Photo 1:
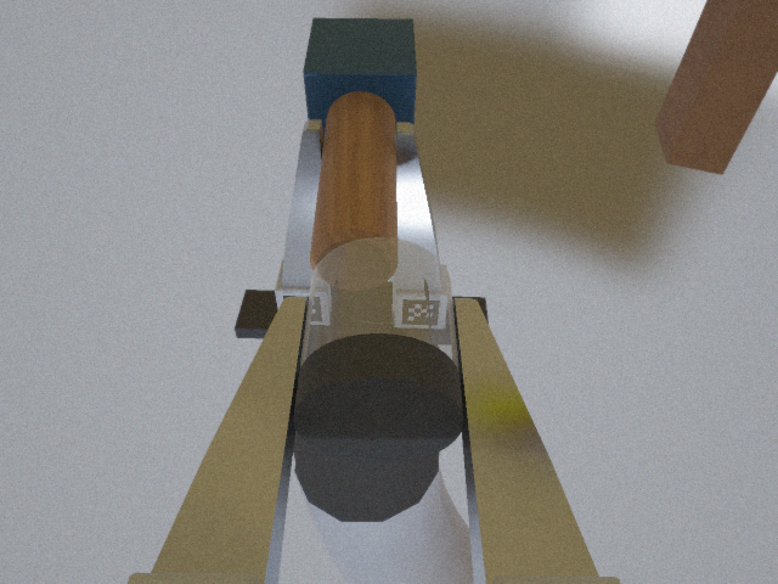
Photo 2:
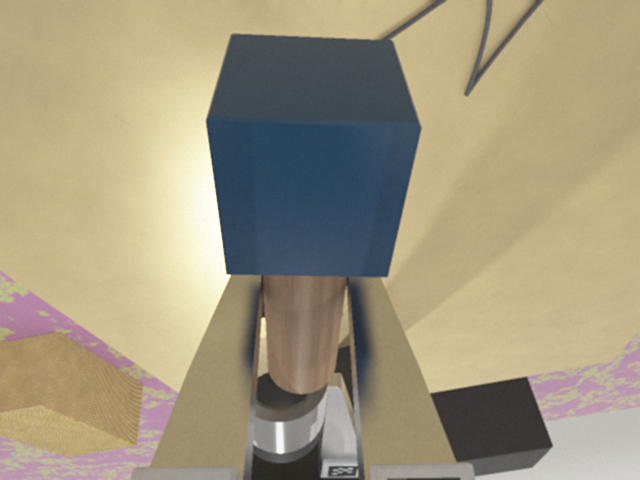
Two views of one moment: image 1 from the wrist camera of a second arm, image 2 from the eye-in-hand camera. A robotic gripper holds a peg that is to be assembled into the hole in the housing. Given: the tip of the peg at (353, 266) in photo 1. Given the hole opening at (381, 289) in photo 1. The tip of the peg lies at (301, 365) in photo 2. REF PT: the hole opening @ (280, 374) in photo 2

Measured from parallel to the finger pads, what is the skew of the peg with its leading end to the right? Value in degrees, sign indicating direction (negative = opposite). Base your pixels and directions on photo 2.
-2
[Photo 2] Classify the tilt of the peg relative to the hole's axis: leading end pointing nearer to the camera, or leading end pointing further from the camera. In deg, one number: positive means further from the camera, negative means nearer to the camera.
-2
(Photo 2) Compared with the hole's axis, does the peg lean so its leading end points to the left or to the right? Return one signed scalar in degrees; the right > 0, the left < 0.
0
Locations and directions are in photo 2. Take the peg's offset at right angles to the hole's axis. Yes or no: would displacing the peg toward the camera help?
No
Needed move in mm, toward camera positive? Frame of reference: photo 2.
-1.1 mm
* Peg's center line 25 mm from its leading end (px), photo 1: (357, 196)
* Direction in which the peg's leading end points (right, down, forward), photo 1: [0.00, 0.76, -0.65]
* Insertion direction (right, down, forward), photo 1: [0.00, 0.74, -0.68]
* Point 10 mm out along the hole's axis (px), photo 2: (280, 358)
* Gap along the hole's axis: 7.8 mm
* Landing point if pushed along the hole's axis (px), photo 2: (300, 377)
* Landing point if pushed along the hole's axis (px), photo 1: (352, 291)
